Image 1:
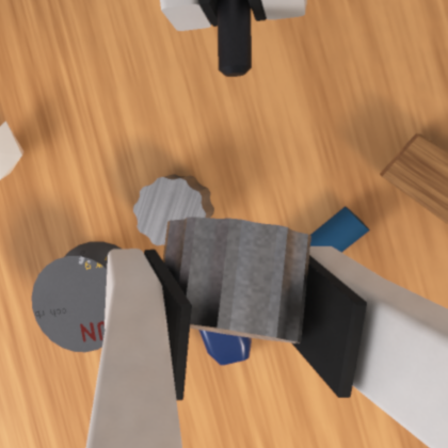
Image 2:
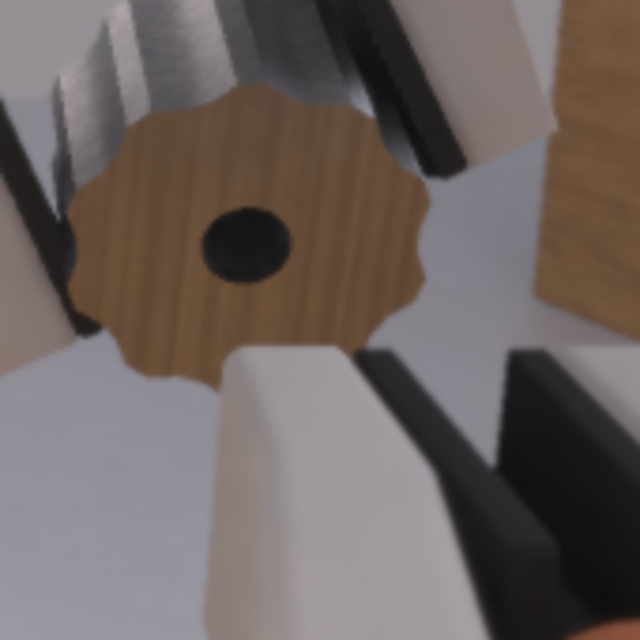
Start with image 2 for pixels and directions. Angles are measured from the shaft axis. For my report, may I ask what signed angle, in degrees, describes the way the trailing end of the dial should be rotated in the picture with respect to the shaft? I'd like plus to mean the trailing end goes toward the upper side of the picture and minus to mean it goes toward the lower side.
-11°
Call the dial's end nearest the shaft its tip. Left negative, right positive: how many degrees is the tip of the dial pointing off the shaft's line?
-6°
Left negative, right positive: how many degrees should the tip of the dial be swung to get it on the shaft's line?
6°
